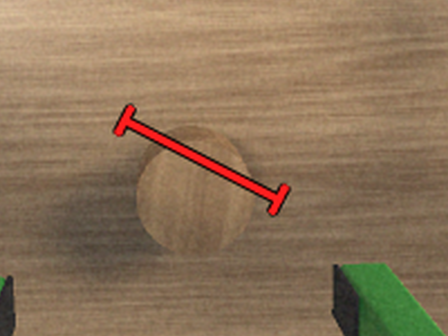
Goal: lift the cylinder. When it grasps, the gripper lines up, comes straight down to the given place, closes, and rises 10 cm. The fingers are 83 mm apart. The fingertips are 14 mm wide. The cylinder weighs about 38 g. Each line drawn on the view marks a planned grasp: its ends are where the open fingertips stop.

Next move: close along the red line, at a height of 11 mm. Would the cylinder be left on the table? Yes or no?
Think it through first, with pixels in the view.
Open fingertips: (124, 120) and (278, 199)
Way in: clear.
The fingers overlap it by 18 mm from their tips.
Width at the pads: 51 mm
Once gripped, the pads press on it about 10° from head-on.
Weight: about 38 g
Center of mass: (193, 187), 13 mm horizontally from the middle of where it's gripped
The pads can hold that.
Answer: No
